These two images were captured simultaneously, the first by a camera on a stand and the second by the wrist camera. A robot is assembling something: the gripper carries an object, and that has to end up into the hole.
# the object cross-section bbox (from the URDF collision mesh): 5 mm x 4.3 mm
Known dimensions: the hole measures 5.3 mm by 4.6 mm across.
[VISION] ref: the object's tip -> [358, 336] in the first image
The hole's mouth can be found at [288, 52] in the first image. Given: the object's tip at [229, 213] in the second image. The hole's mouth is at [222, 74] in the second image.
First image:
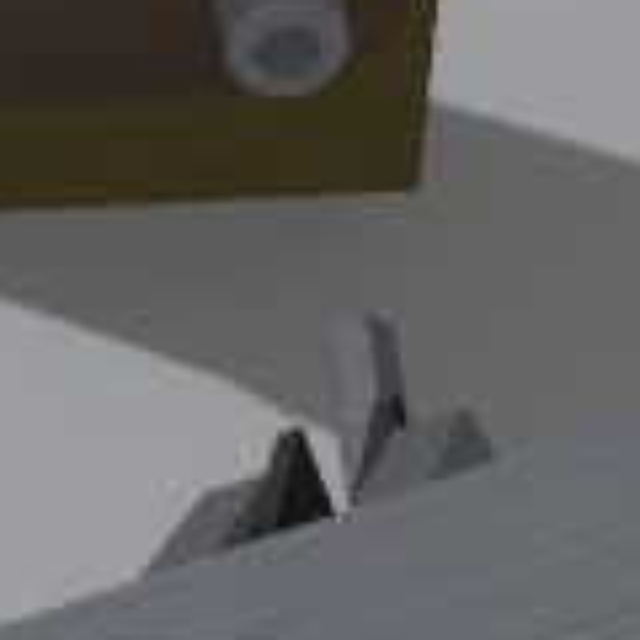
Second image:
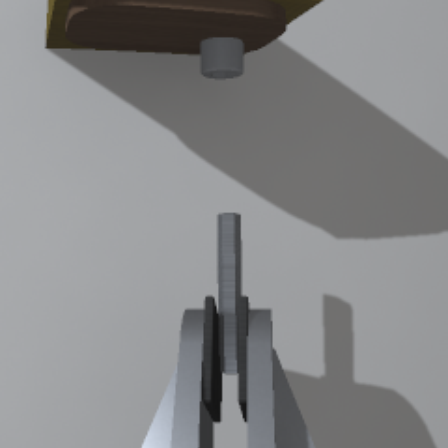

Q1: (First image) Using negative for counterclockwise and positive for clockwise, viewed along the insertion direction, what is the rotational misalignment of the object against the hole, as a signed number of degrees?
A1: -24°

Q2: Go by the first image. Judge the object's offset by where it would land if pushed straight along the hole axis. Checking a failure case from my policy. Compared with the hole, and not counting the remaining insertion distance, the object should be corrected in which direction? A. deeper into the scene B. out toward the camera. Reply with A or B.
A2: B

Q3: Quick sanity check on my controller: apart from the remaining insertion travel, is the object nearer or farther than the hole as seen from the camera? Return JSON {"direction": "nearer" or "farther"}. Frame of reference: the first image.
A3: {"direction": "farther"}

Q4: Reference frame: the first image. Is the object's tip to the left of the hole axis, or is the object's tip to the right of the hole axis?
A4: right

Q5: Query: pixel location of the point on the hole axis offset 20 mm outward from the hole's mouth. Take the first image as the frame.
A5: [327, 238]

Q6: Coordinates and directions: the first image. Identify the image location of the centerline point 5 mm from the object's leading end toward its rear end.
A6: [366, 386]

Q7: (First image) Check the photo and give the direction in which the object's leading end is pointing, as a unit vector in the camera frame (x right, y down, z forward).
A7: [-0.03, -0.70, 0.71]

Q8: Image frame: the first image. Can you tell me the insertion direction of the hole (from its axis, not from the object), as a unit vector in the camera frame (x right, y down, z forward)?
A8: [-0.07, -0.71, 0.70]

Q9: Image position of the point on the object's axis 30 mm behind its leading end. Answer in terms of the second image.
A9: [231, 356]

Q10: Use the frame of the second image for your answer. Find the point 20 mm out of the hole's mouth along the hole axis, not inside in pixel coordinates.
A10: [224, 169]

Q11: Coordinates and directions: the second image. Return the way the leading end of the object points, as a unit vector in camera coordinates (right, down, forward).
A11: [-0.01, -0.99, 0.10]

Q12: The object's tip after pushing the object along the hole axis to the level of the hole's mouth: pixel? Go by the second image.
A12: [225, 75]

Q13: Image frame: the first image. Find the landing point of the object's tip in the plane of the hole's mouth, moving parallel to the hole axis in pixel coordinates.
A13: [301, 59]

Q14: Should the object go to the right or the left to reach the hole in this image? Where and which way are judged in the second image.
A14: The left

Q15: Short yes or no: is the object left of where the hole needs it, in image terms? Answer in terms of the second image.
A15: No

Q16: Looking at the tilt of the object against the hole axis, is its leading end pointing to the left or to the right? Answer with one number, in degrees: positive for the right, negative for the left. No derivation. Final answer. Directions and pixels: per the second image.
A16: 2

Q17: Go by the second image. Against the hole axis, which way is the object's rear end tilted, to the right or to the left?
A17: left
